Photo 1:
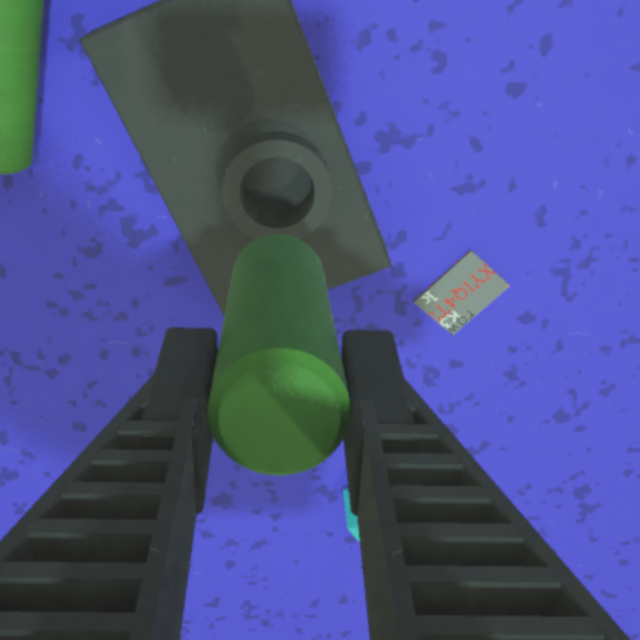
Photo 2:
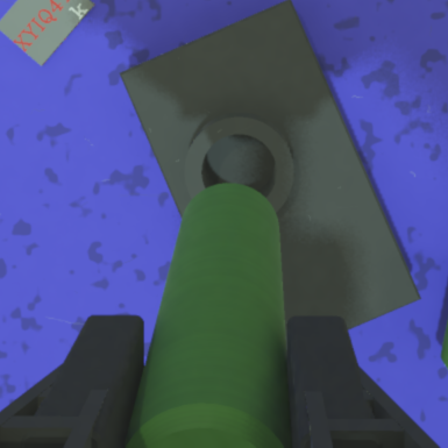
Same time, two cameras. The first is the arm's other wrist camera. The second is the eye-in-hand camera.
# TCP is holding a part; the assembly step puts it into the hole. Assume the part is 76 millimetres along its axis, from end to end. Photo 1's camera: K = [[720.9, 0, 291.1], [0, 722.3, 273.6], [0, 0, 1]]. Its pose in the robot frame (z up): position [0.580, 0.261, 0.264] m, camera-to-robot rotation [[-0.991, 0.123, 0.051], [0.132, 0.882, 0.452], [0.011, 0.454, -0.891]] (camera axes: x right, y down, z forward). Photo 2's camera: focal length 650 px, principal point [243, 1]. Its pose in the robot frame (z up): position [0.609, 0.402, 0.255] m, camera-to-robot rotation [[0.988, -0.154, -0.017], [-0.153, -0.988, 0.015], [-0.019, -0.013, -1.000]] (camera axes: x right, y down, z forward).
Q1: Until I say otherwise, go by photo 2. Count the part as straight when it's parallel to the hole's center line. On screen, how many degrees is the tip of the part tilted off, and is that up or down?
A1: 9°, up

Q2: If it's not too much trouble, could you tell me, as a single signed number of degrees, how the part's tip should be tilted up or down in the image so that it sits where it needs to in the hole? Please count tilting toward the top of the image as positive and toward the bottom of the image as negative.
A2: -9°

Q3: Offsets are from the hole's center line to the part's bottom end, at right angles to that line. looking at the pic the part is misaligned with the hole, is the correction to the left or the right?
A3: to the right

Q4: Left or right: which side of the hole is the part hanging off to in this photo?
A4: left

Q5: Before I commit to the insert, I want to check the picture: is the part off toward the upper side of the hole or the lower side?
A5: It's off toward the upper side in the picture.

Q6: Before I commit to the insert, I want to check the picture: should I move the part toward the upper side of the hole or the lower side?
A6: Move it toward the lower side in the picture.
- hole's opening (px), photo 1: [277, 193]
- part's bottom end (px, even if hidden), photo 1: [278, 276]
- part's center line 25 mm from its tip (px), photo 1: [278, 309]
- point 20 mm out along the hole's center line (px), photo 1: [276, 215]
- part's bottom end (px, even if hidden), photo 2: [230, 226]
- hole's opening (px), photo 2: [239, 171]
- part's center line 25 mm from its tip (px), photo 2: [224, 282]
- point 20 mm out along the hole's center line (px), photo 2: [237, 187]
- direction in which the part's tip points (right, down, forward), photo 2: [0.03, -0.14, 0.99]
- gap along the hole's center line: 59.7 mm
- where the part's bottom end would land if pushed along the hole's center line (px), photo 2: [237, 168]
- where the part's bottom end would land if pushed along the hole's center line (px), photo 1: [279, 196]
